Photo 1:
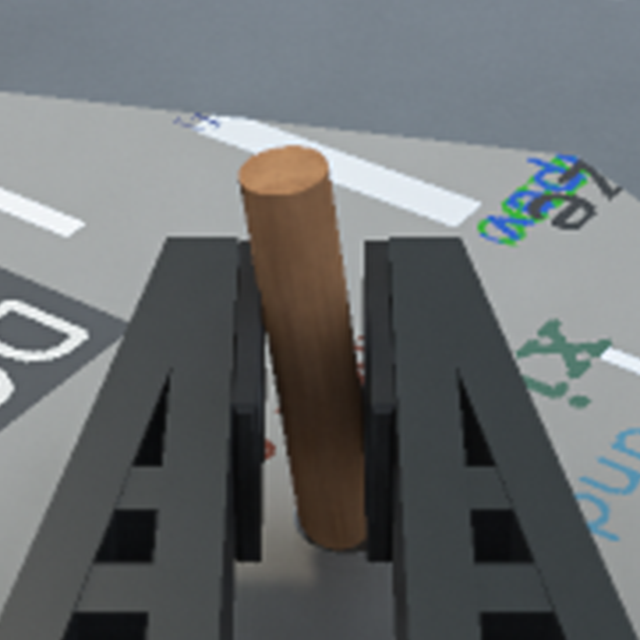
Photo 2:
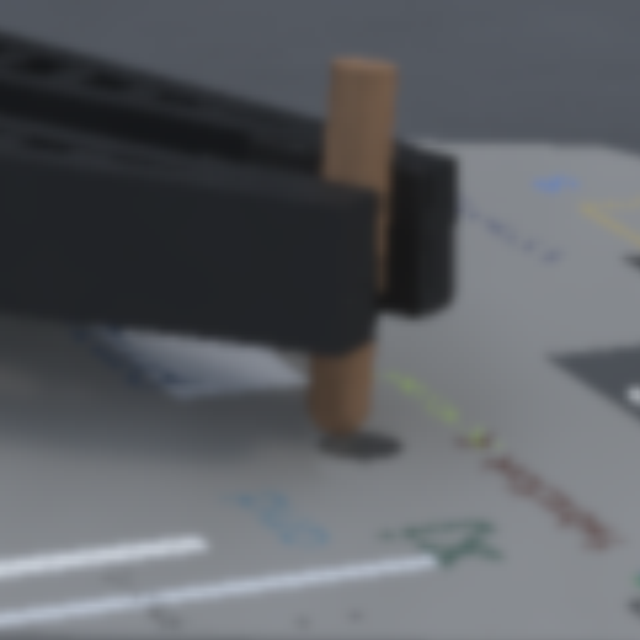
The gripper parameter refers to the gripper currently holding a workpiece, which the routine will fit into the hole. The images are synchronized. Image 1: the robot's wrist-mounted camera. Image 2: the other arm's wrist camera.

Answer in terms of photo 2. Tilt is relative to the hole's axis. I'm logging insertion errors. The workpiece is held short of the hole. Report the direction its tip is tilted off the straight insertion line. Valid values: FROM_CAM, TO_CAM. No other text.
TO_CAM
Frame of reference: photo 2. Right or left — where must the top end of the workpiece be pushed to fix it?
It must be pushed to the left.
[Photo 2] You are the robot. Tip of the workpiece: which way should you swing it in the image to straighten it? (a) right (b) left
a
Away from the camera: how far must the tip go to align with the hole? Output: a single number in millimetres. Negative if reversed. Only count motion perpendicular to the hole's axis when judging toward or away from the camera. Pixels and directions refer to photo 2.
-1
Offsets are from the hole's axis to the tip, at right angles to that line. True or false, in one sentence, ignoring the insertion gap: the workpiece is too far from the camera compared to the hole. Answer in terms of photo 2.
True, it is too far from the camera.
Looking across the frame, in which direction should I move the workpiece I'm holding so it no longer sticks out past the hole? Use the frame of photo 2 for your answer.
To the right.
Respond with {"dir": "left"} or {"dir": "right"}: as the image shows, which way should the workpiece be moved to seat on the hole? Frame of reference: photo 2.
{"dir": "right"}
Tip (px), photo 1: (342, 538)
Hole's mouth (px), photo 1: (346, 517)
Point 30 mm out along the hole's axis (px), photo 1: (350, 122)
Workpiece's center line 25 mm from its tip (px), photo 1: (291, 217)
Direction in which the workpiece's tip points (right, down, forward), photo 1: [0.13, 0.79, 0.61]
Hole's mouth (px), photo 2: (360, 445)
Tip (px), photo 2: (336, 434)
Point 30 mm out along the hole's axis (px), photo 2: (368, 57)
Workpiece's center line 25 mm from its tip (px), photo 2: (361, 109)
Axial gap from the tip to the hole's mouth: 0 mm
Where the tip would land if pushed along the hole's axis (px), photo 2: (336, 439)
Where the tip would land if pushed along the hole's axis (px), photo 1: (342, 542)
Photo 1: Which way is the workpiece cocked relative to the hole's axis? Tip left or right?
Right
